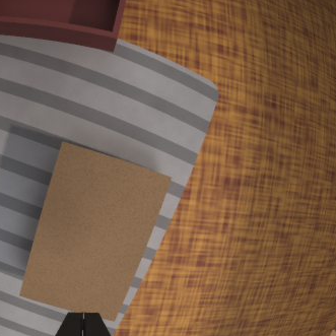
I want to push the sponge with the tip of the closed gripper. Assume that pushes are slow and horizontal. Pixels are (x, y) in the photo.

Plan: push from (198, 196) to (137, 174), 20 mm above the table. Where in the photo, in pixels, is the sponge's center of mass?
(90, 234)

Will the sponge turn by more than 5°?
Yes.
